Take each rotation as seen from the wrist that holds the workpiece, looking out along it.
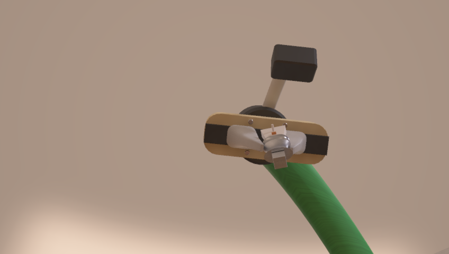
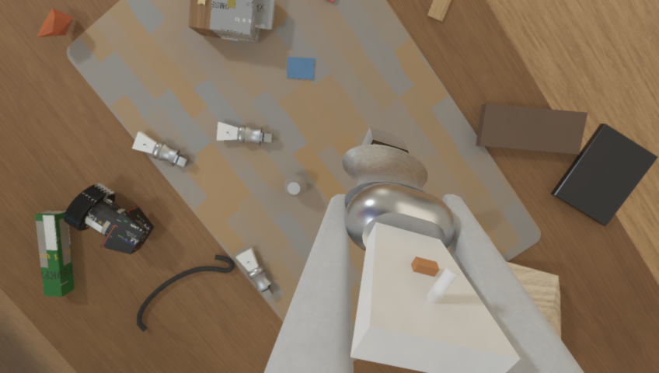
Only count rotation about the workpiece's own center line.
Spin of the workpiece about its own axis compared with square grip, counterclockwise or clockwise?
clockwise

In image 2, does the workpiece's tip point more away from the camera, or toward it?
away

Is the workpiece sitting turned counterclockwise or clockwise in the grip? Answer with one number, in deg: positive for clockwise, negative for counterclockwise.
18.6
